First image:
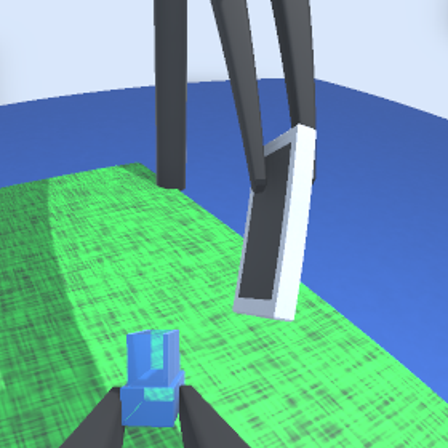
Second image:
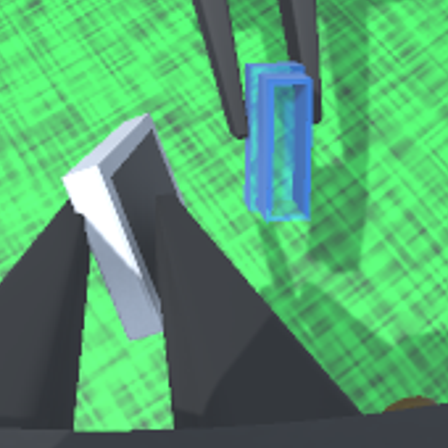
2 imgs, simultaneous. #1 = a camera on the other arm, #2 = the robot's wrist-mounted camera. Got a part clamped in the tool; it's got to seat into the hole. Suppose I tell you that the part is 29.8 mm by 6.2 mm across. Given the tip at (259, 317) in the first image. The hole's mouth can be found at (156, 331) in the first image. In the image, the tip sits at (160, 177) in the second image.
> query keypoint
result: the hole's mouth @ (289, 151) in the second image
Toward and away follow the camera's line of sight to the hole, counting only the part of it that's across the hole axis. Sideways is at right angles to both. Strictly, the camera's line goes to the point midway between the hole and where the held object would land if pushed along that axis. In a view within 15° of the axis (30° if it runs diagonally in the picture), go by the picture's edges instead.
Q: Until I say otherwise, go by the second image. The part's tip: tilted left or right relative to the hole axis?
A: Right

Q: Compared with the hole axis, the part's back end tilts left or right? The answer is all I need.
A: Left

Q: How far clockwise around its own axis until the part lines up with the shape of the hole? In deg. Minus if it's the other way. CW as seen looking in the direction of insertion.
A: 21

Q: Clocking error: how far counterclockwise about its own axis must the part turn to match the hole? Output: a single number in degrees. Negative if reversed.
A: -21

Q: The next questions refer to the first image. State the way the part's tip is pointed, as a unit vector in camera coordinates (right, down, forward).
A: [-0.18, 0.98, -0.08]

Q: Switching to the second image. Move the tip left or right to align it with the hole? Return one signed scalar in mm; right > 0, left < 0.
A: 28.5

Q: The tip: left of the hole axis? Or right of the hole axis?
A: Left

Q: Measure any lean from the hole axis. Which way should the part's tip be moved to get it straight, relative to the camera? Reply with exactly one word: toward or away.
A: toward

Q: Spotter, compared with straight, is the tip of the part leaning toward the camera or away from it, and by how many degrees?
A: Away from the camera, 6°

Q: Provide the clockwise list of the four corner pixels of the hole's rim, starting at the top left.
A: (274, 85), (306, 84), (303, 214), (271, 216)

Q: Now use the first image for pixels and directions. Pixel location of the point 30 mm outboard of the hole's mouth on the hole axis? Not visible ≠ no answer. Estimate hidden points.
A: (155, 230)

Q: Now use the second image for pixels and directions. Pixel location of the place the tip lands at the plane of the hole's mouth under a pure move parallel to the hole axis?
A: (160, 173)

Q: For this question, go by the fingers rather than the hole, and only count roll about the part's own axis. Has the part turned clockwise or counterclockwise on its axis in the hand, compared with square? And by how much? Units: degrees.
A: 21° counterclockwise

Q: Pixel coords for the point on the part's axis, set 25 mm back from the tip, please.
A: (143, 206)

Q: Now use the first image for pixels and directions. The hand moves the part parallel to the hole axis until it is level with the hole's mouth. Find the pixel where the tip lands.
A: (260, 329)

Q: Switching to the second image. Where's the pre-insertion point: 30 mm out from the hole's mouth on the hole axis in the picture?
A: (322, 182)

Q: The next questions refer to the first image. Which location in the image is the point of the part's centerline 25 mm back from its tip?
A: (272, 234)

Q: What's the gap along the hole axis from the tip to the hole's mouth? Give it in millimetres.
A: 3.7 mm

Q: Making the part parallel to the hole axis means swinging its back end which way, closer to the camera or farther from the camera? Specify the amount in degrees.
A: 1° farther

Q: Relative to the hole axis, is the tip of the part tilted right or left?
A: Left

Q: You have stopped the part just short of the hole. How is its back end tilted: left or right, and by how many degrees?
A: Right, 11°
